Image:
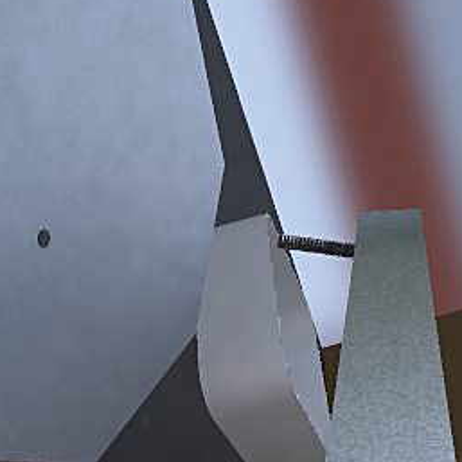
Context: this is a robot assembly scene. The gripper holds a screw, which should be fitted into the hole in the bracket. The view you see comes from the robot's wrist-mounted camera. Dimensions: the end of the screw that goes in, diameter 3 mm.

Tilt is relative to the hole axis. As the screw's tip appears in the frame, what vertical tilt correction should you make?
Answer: Tip tilted down
